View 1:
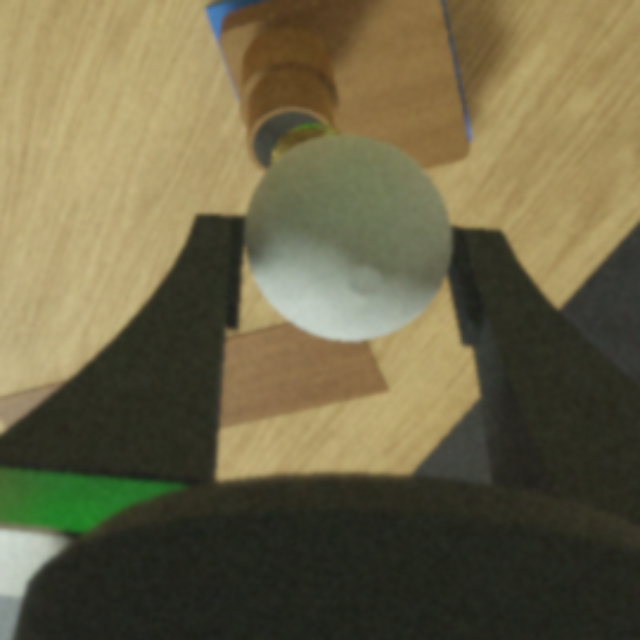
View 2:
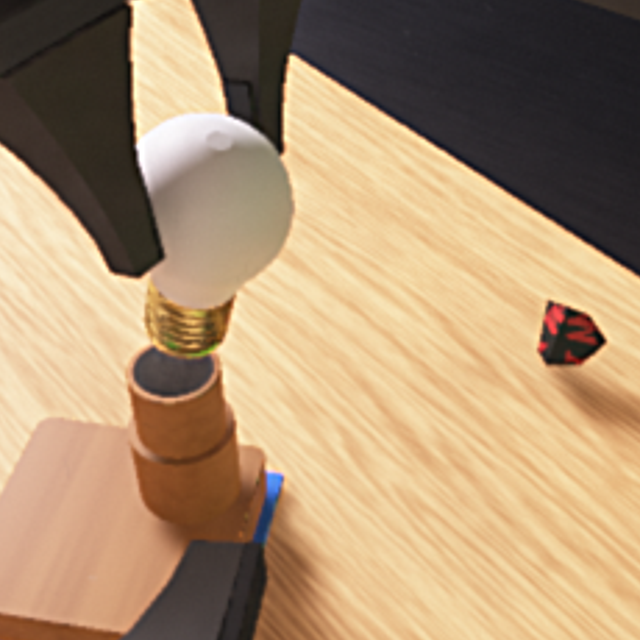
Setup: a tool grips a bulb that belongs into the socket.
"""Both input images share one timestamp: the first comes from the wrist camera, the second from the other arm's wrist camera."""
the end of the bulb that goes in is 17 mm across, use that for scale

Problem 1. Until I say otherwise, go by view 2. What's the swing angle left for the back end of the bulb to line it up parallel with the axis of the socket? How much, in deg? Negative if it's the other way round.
10.3

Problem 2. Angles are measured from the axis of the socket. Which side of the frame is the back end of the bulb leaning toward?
Right

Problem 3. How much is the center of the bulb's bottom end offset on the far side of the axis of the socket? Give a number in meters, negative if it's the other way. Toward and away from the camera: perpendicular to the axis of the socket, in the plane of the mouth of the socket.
-0.0070

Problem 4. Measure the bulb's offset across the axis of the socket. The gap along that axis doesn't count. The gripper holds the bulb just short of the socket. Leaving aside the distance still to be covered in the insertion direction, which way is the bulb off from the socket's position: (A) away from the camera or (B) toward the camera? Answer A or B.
B

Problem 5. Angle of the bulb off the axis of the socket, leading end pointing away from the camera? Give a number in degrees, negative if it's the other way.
12.8
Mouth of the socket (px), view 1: [291, 145]
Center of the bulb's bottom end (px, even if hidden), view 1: [312, 162]
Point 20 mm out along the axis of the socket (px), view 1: [296, 197]
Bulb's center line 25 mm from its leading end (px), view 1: [332, 208]
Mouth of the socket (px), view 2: [173, 368]
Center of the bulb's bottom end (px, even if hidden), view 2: [185, 326]
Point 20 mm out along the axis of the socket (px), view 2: [162, 298]
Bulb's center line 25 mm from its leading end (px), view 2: [200, 244]
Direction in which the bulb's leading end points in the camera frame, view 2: [-0.25, 0.52, 0.81]
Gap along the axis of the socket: 0.0181 m
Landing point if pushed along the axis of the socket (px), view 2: [193, 389]
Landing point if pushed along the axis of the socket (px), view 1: [307, 117]

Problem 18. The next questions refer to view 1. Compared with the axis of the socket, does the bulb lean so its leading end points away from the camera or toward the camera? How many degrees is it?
15.6° away
